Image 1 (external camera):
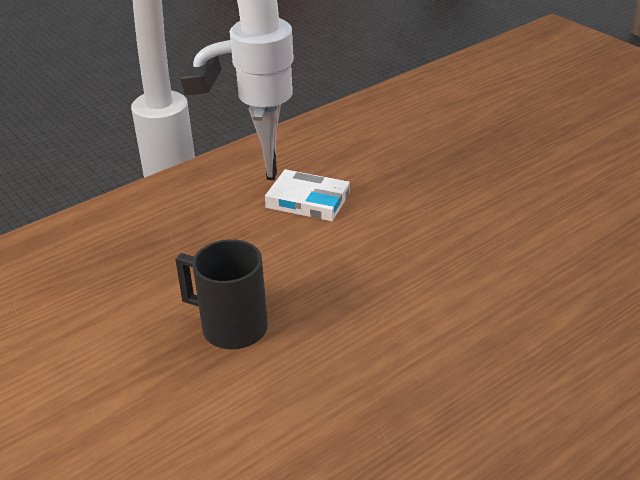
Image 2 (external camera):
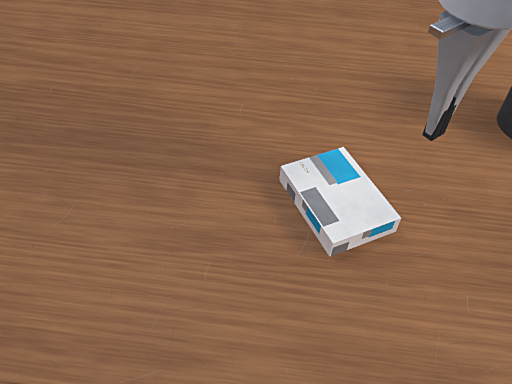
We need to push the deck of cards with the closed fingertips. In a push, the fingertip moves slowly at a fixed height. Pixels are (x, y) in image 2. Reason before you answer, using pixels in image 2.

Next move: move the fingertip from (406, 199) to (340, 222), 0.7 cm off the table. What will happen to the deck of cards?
Center of mass: (337, 198)
Looking along the push, its line passes 2.5 cm left of the center of mass.
Pushing on the left turns it clockwise.
Answer: It slides, and turns clockwise by about 40° (seen from above).
